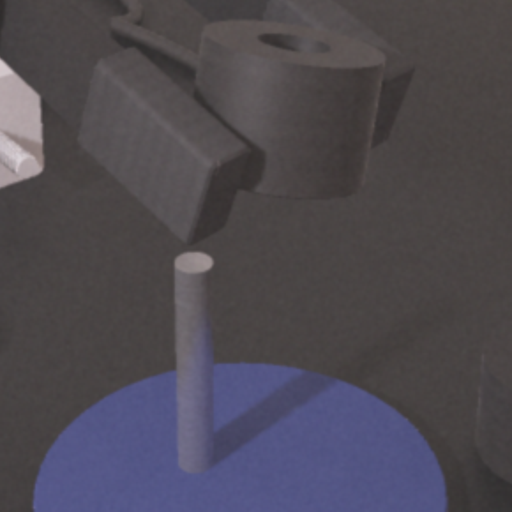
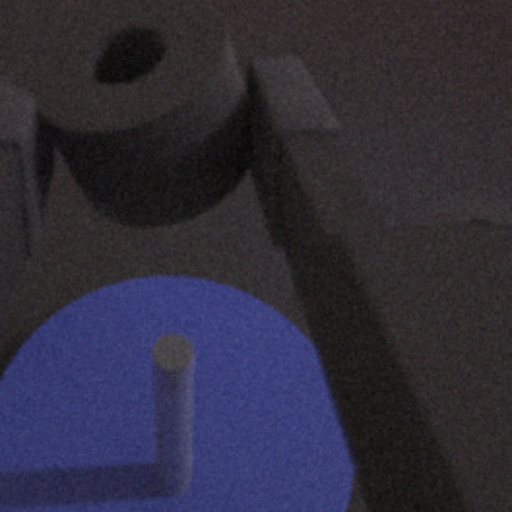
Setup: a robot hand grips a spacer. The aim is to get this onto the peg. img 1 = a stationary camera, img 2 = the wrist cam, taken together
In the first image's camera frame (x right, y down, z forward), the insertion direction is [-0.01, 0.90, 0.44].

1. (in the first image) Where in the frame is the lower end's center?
(273, 169)
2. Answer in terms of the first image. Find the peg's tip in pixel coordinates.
(193, 262)
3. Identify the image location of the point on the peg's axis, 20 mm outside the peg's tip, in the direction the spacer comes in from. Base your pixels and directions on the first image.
(192, 164)
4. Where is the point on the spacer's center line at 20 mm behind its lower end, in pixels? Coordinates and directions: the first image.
(293, 51)
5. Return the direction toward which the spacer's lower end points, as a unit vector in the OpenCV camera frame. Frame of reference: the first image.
[-0.15, 0.96, 0.23]
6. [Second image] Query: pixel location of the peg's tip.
(172, 351)
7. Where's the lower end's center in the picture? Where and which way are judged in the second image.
(165, 152)
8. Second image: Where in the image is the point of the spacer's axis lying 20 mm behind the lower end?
(128, 62)
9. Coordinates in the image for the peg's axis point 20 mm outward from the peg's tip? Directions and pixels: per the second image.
(171, 274)
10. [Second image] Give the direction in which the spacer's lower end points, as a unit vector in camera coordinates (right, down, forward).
[0.27, 0.72, 0.64]
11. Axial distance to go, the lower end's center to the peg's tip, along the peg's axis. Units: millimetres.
26 mm
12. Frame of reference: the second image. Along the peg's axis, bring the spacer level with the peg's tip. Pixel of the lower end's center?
(167, 257)
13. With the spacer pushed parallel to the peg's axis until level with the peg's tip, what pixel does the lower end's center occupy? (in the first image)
(272, 304)
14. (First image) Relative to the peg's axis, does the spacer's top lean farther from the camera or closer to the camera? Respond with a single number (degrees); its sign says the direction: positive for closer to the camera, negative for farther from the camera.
-13
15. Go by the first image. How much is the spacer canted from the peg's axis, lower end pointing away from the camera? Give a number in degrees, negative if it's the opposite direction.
-13
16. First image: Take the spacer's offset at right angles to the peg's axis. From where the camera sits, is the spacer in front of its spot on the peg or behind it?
in front
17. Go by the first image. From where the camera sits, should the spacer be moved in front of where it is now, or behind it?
behind
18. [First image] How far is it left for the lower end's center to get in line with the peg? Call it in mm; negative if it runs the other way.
14
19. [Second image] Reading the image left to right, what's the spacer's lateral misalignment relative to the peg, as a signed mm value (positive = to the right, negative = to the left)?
-1 mm
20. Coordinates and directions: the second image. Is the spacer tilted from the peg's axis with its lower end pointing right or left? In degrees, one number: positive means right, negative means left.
15
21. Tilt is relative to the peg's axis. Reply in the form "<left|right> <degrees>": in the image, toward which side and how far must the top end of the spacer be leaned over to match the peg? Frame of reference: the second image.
right 15
